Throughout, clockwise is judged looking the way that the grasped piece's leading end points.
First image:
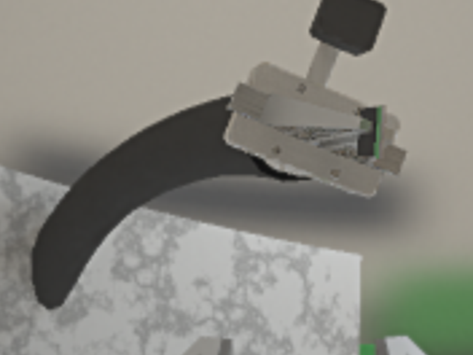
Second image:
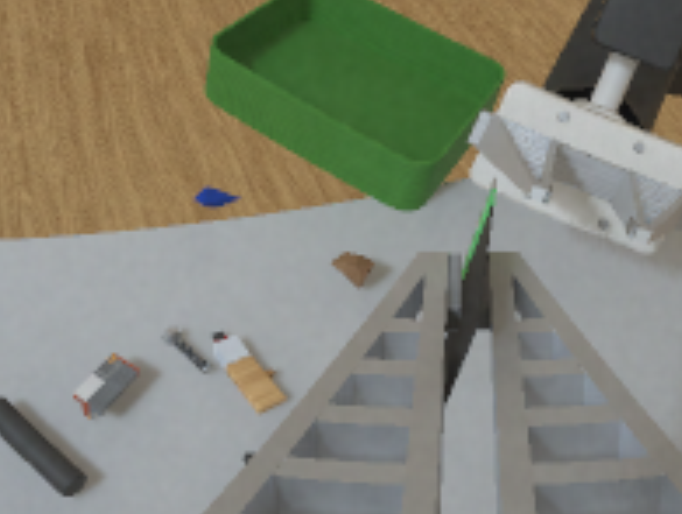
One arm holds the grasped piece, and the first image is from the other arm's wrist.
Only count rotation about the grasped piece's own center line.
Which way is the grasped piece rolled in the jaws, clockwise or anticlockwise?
clockwise
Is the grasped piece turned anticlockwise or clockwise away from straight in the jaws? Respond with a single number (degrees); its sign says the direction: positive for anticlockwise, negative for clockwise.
-17
